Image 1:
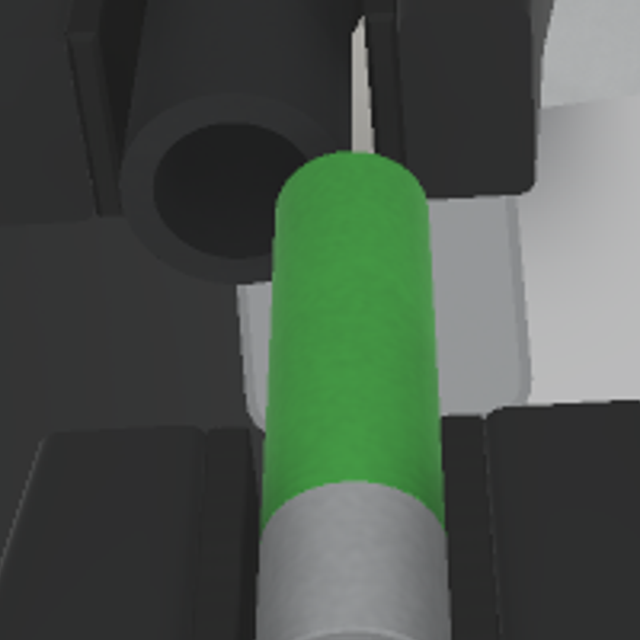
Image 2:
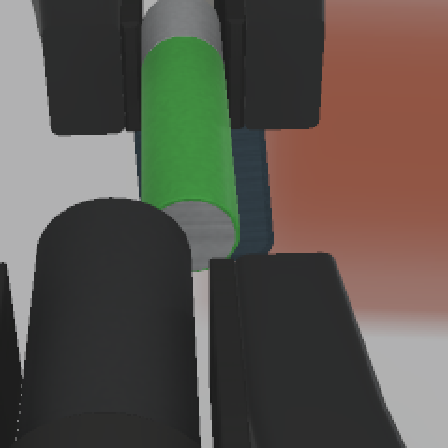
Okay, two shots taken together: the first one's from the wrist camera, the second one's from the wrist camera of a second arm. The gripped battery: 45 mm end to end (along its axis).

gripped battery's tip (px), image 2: (190, 237)
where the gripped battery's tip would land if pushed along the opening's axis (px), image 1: (352, 189)
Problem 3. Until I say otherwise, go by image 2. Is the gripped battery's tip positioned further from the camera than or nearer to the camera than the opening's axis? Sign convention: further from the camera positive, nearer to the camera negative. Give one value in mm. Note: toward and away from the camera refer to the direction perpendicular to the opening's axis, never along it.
-0.6
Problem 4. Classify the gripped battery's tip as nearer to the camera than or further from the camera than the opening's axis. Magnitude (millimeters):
0.6 mm nearer
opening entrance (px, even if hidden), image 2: (113, 258)
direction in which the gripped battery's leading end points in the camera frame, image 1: [0.00, -0.59, 0.81]
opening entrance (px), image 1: (235, 192)
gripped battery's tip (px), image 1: (352, 211)
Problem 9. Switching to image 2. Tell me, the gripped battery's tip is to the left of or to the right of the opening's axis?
right
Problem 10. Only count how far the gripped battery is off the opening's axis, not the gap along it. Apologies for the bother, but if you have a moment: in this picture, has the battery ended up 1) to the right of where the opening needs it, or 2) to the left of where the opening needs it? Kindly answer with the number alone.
1
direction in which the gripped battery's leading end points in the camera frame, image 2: [-0.02, 0.62, -0.79]
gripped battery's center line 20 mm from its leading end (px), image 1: (353, 401)
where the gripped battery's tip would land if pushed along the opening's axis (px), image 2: (191, 253)
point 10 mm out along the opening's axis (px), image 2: (115, 199)
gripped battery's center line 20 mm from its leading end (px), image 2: (185, 129)
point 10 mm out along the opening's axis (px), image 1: (228, 278)
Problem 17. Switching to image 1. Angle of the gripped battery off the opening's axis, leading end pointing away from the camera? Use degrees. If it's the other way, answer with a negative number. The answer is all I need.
0.0
